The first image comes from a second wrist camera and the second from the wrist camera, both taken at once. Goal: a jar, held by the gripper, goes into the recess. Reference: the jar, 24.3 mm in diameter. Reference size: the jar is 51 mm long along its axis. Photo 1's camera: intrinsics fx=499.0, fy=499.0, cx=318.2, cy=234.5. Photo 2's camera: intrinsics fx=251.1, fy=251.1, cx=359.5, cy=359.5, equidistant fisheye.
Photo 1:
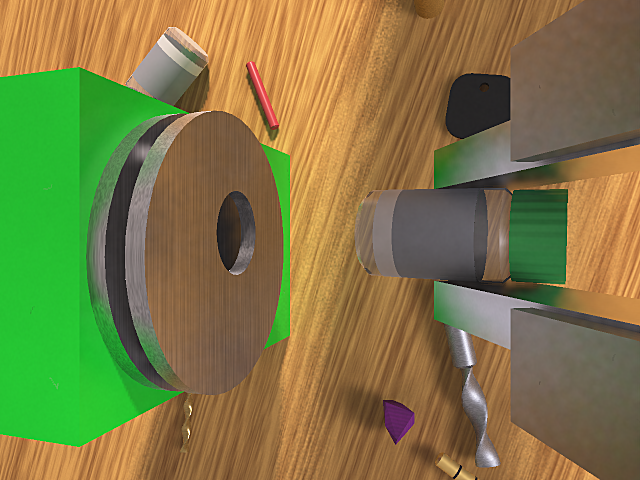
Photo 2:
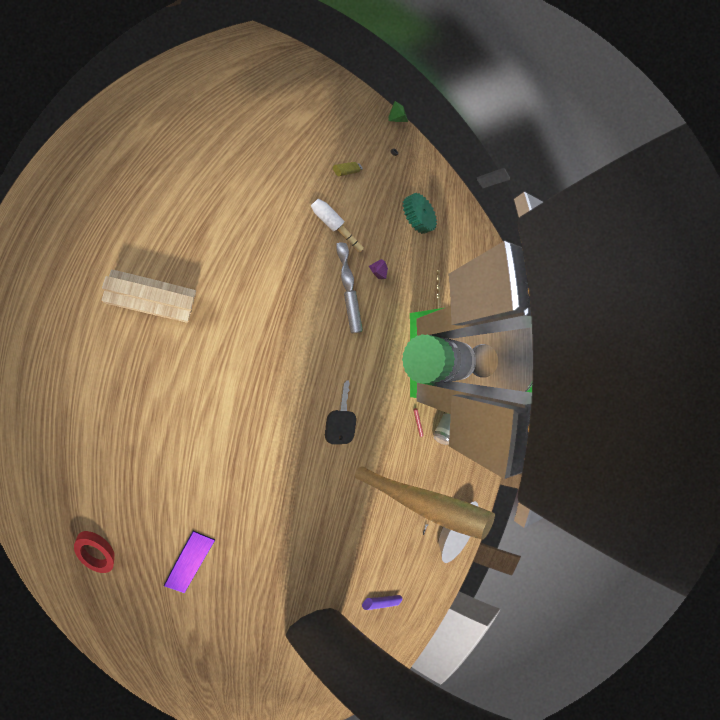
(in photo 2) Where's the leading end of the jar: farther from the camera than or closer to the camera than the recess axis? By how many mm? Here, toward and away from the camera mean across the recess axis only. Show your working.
Photo 2: leading end at (459, 361), recess at (482, 360)
Photo 1: leading end at (367, 232), recess at (237, 232)
Let g be the gap along the axis, d the offset away from photo 2's camera, and s the offset downward in photo 2
s ≈ 0.0 mm
In photo 2 it looks 15.4 mm out along the axis: 0.38 g + 0.92 d = 15.4
In photo 1 it looks 36.8 mm out along the axis: 0.89 g + 0.46 d = 36.8
Solving: g = 41.6 mm, d = -0.4 mm
Answer: 0.4 mm closer
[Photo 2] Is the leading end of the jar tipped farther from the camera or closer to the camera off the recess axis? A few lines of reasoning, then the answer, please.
If it were straight, the jar would be seen about 28° from end-on
It's seen about 20° from end-on
Its tail end leans 28 - 20 = 8° closer to the camera, so its leading end points farther from the camera
Answer: Farther
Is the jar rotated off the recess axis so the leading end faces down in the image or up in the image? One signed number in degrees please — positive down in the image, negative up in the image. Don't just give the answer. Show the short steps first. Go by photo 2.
Leading end at (459, 361)
50 mm back along its center line: (423, 359)
If it were straight, that would be at (411, 361)
The difference has a component of 2.2 px up in the image
At about 2.09 px/mm, that's 2.2 / 2.09 = 1.1 mm
Its tail end leans asin(1.1 / 50) = 1° that way, so its leading end points down in the image
Answer: 1
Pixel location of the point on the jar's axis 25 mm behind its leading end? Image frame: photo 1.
(456, 234)
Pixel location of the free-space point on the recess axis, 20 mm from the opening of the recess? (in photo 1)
(297, 232)
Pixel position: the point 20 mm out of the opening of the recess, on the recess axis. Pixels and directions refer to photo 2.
(472, 360)
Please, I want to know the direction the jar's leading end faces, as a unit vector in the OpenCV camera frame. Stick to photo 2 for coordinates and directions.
[0.67, 0.02, 0.74]
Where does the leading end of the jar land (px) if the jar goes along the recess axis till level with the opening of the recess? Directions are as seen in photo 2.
(483, 360)
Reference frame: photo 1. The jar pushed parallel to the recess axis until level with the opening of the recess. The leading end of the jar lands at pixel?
(236, 232)
